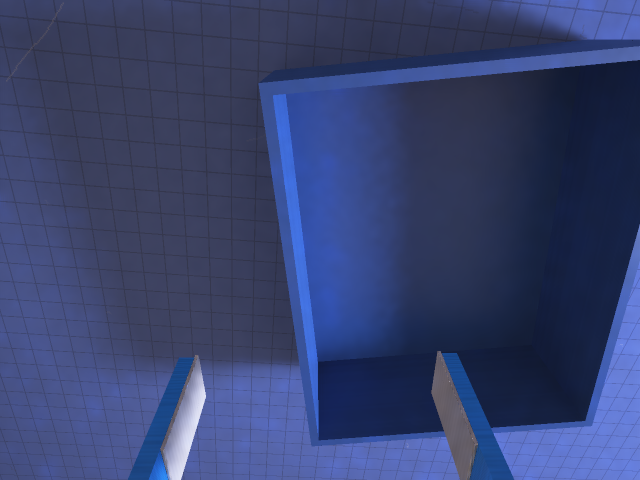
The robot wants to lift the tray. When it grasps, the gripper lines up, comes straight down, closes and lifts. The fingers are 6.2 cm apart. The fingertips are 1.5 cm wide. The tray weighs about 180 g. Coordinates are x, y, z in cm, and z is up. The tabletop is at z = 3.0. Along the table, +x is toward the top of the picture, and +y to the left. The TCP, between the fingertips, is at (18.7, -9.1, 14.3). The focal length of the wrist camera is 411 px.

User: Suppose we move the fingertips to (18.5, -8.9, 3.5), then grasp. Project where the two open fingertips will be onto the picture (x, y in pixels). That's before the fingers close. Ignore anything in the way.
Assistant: (250, 220) and (373, 218)

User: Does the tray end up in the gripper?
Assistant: Yes.
